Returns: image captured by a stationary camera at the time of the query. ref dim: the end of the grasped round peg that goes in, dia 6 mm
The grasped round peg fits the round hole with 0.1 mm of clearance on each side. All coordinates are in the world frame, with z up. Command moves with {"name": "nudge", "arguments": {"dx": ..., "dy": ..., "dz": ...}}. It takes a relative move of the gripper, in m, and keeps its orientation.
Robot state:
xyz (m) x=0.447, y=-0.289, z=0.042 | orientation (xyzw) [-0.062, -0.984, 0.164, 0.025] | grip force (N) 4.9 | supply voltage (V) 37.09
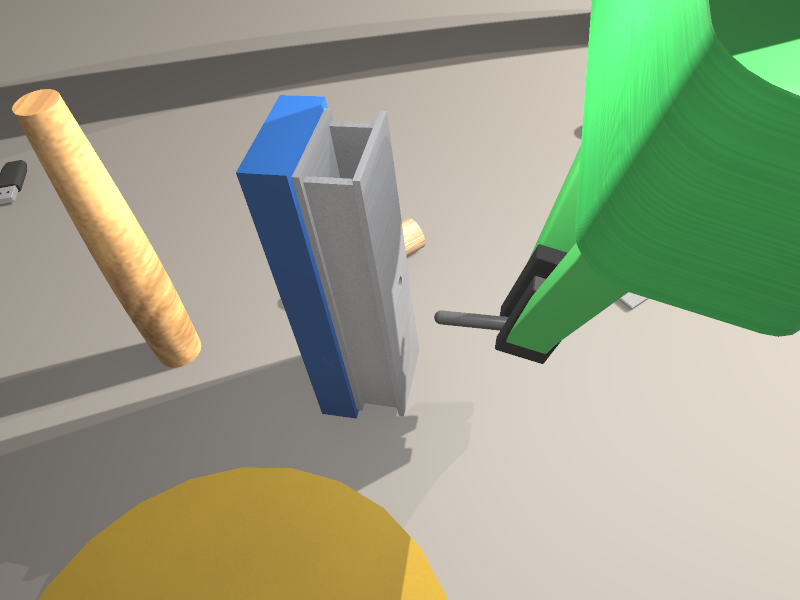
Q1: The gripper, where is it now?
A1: x=0.447, y=-0.289, z=0.042
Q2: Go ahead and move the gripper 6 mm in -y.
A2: {"name": "nudge", "arguments": {"dx": 0.000, "dy": -0.006, "dz": 0.000}}
